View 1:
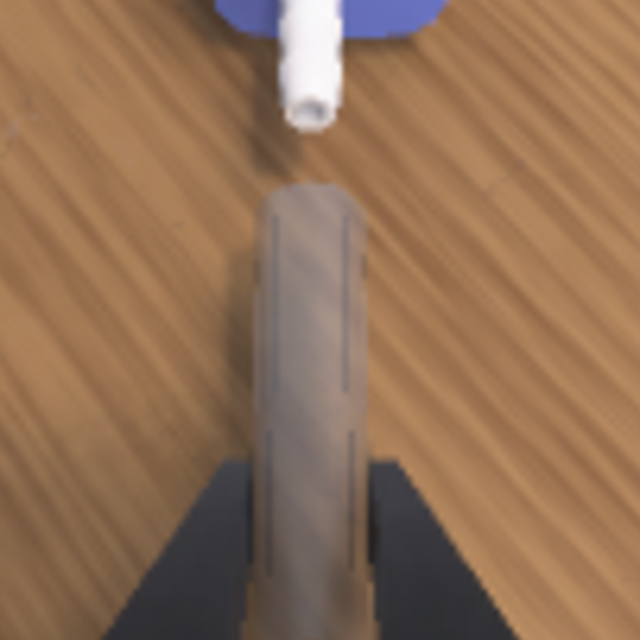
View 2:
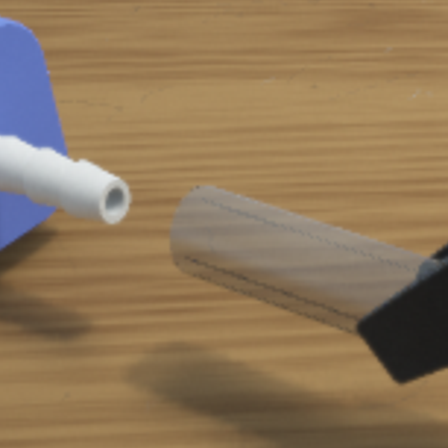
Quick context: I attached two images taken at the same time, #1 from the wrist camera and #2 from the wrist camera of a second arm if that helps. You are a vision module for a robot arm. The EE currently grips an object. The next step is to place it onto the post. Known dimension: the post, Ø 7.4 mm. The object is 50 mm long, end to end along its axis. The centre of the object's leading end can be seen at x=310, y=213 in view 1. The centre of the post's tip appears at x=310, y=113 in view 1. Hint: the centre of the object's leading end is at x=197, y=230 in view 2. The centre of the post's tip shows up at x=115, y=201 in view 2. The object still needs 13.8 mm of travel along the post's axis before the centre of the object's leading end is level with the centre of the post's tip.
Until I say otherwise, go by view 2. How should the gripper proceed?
It's lined up and straight, so push it straight on.
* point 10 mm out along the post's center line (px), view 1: x=310, y=185
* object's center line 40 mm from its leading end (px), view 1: x=310, y=557
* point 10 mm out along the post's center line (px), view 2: x=174, y=222
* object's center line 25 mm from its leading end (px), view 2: x=358, y=285
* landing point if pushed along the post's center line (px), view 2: x=115, y=201
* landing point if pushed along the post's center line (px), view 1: x=310, y=113
